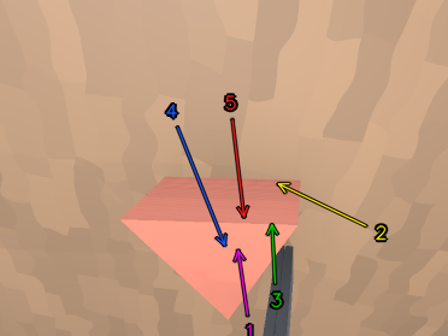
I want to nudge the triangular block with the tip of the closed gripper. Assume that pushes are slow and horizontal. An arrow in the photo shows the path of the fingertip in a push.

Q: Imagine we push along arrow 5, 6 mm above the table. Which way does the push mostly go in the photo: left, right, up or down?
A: down

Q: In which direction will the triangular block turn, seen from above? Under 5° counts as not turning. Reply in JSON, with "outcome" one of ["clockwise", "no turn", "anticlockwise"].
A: {"outcome": "clockwise"}
